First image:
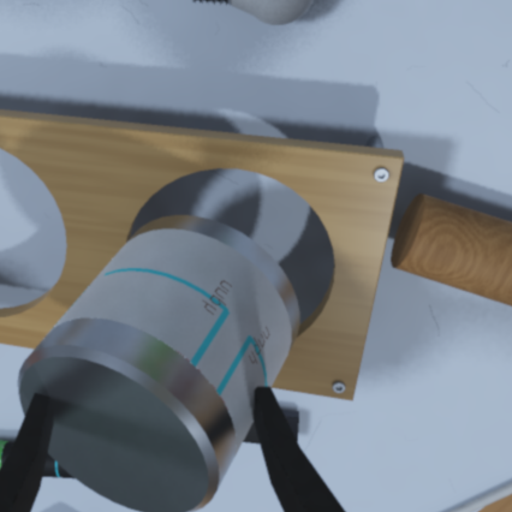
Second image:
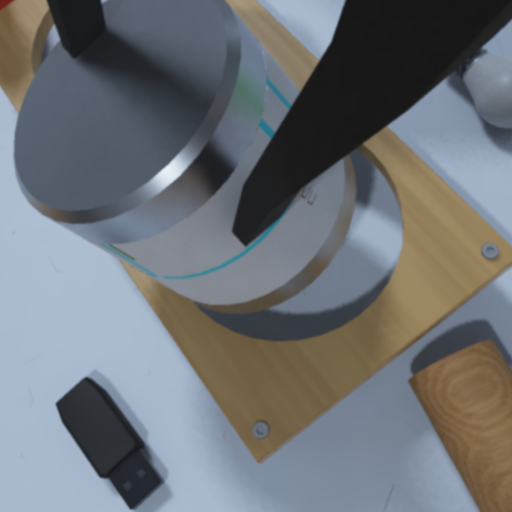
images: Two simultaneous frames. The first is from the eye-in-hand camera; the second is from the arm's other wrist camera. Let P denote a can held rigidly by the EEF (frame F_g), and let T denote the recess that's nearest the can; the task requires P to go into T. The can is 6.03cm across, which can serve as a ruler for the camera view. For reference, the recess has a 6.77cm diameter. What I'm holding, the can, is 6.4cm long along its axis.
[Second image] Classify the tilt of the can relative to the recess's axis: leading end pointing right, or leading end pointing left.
right
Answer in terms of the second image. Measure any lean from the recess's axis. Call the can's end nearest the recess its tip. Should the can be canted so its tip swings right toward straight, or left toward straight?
Left
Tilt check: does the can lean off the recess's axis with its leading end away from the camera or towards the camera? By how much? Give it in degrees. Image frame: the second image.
towards, 11°
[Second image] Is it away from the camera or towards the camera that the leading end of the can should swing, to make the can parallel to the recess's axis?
away
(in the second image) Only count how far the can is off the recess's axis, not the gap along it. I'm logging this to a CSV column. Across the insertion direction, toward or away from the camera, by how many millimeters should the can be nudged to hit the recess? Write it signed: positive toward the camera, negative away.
2
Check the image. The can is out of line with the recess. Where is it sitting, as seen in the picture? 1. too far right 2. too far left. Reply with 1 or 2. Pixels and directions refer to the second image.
2
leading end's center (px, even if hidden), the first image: (209, 292)
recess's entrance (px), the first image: (226, 267)
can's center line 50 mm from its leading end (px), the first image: (134, 401)
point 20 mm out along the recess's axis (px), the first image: (219, 297)
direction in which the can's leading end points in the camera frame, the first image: [0.49, -0.56, 0.67]
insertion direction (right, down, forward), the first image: [0.23, -0.43, 0.87]
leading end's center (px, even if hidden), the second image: (254, 210)
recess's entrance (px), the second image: (280, 222)
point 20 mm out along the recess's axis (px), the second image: (271, 196)
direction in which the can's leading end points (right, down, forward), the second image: [0.54, 0.44, 0.72]
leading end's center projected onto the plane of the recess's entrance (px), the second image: (259, 222)
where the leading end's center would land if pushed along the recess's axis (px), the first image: (212, 278)
